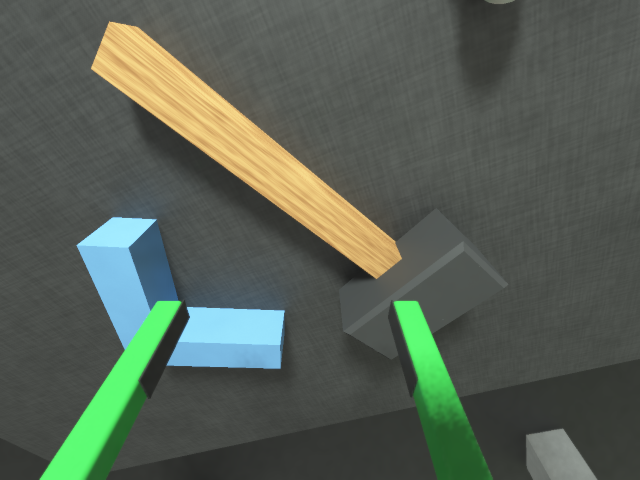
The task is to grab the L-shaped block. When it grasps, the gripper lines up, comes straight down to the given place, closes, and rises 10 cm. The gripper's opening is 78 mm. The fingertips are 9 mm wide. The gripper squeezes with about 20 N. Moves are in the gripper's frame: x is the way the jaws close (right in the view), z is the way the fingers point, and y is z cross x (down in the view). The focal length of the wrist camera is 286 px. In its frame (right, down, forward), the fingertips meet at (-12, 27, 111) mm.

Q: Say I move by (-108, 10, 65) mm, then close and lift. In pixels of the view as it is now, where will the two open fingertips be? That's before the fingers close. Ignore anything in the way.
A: (47, 240) and (181, 240)

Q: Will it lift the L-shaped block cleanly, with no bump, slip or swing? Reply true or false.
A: true
